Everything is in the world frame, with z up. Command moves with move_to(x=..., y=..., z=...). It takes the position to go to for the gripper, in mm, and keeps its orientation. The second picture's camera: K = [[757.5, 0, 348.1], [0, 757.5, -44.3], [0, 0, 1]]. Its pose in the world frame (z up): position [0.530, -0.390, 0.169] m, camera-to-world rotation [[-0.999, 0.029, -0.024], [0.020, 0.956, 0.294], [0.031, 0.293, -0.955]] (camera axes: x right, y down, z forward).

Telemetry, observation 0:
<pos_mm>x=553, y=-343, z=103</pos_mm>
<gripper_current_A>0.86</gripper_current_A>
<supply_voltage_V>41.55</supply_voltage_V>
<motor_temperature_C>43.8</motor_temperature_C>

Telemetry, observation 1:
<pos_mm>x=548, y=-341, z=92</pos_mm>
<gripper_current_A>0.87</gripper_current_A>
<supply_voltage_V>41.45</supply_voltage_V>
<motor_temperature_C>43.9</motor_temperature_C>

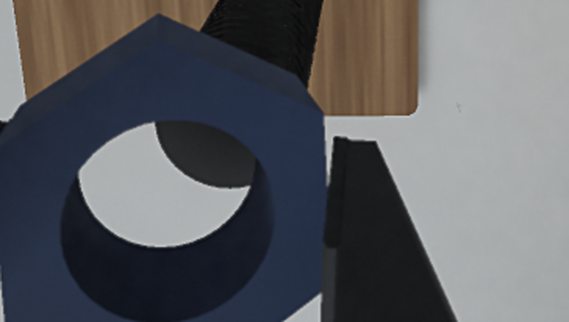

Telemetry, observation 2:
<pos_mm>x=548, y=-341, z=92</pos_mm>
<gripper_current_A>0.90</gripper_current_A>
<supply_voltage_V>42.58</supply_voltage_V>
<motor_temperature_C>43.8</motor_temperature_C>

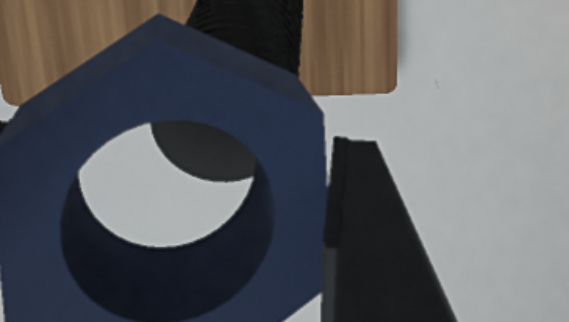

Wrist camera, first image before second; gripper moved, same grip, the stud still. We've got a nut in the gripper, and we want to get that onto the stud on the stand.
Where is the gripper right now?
x=548, y=-341, z=92
